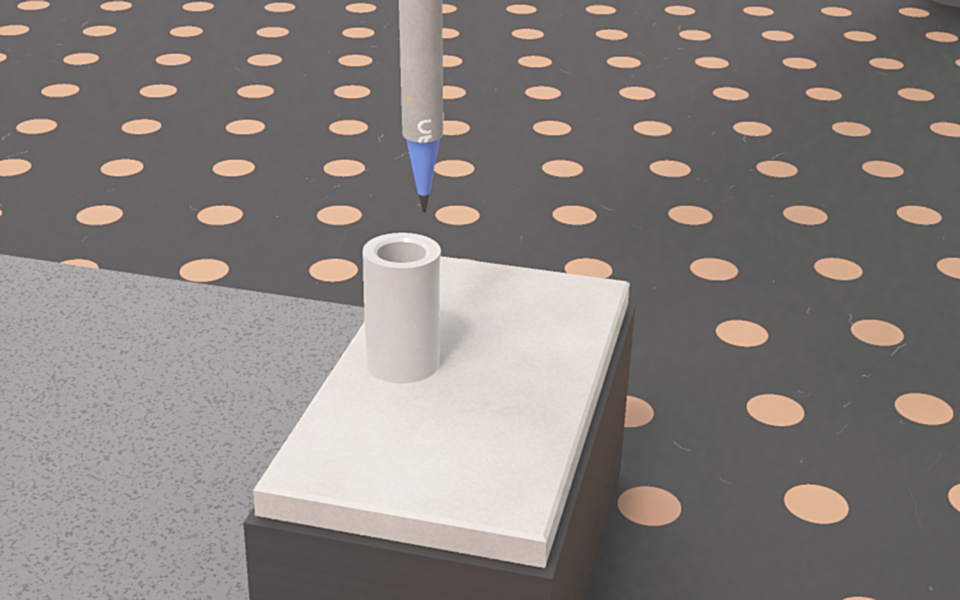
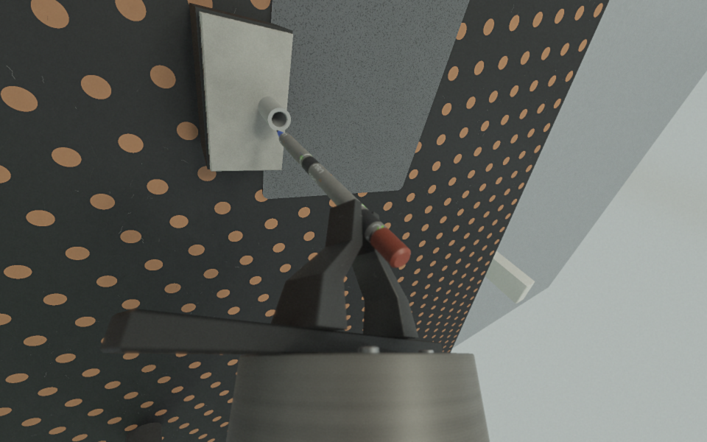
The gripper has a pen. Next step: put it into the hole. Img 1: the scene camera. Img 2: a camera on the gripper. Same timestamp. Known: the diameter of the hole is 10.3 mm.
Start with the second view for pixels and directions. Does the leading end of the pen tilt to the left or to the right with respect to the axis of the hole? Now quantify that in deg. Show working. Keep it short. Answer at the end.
Leading end at x=277, y=130
50 mm back along its center line: x=303, y=158
If it were straight, that would be at x=303, y=163
The difference has a component of 1.4 px to the right
At about 1.79 px/mm, that's 1.4 / 1.79 = 0.8 mm
Its tail end leans asin(0.8 / 50) = 1° that way, so its leading end points to the left
=> 1 deg left

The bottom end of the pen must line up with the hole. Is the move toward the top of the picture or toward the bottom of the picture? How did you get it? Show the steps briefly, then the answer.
Leading end at x=277, y=130, hole at x=279, y=119
Gap along the axis ≈ 6.8 mm
Pushed straight in, it lands at x=274, y=127
Its miss has a component of 6.1 px toward the bottom of the picture
Scale that way ≈ 1.47 px/mm
Offset = 6.1 / 1.47 = 4.1 mm
=> up

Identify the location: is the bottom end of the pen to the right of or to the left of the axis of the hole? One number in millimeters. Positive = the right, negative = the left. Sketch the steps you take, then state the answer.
Leading end at x=277, y=130, hole at x=279, y=119
Gap along the axis ≈ 6.8 mm
Pushed straight in, it lands at x=274, y=127
Its miss has a component of 6.5 px to the left
Scale that way ≈ 1.46 px/mm
Offset = 6.5 / 1.46 = 4.5 mm
=> -4.5

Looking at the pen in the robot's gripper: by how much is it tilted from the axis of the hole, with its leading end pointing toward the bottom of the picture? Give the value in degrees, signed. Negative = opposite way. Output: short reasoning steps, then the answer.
Leading end at x=277, y=130
50 mm back along its center line: x=303, y=158
If it were straight, that would be at x=303, y=163
The difference has a component of 4.7 px toward the top of the picture
At about 1.66 px/mm, that's 4.7 / 1.66 = 2.8 mm
Its tail end leans asin(2.8 / 50) = 3° that way, so its leading end points toward the bottom of the picture
=> 3

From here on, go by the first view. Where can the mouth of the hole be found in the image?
x=401, y=250

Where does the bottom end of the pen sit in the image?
x=424, y=211

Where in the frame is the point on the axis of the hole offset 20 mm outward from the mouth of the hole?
x=401, y=160

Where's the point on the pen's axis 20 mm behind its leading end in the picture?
x=422, y=122

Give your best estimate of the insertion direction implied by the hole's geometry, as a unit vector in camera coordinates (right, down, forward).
[-0.02, 0.87, 0.48]

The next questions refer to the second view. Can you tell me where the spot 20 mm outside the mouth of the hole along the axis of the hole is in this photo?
x=288, y=130

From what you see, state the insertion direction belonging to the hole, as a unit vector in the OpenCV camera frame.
[-0.47, -0.58, 0.67]

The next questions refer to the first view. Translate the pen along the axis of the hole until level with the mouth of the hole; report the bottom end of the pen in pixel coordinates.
x=424, y=241

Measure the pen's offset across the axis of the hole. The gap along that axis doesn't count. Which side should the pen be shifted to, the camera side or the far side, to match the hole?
The camera side, 4.0 mm.

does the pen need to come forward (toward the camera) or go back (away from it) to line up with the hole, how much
forward, 4.0 mm
